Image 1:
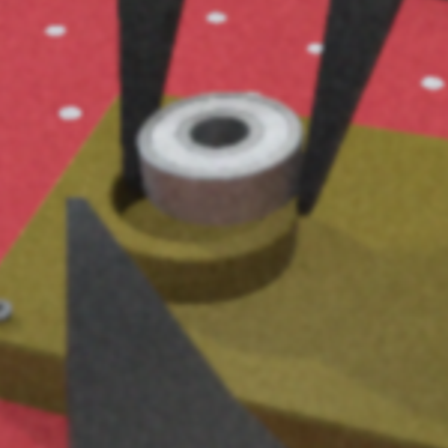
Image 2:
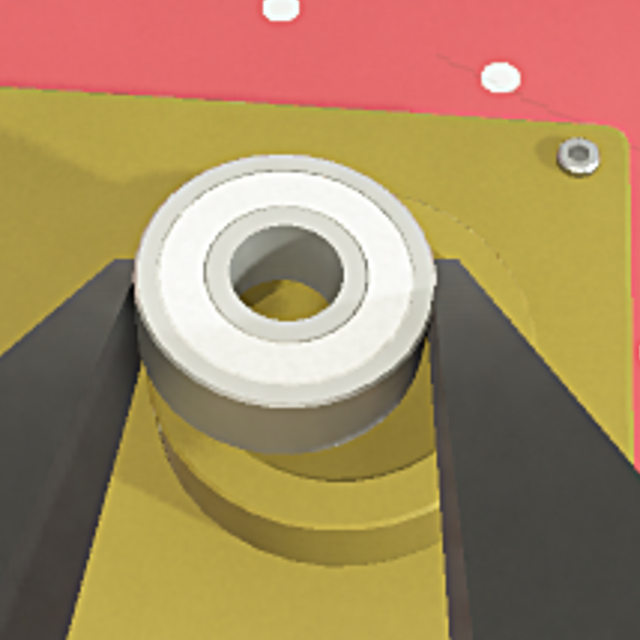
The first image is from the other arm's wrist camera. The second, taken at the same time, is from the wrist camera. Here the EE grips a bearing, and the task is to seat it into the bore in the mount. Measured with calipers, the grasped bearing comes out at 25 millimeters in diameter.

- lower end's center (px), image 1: (222, 178)
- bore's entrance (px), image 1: (190, 193)
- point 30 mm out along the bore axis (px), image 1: (194, 24)
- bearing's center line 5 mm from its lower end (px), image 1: (220, 151)
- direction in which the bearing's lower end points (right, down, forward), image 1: [0.14, 0.81, 0.57]
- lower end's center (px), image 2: (282, 325)
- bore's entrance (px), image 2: (341, 345)
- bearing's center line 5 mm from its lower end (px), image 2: (284, 295)
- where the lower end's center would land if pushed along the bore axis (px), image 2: (284, 346)
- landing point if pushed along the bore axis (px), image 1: (221, 197)
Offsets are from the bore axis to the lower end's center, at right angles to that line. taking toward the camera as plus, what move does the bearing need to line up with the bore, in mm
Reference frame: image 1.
-0.8 mm
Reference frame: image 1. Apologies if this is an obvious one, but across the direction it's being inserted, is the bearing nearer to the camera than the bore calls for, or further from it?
nearer
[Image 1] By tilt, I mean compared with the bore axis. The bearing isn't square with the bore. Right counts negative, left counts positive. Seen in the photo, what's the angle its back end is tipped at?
5°
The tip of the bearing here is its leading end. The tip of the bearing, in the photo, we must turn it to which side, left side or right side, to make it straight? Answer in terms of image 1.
left
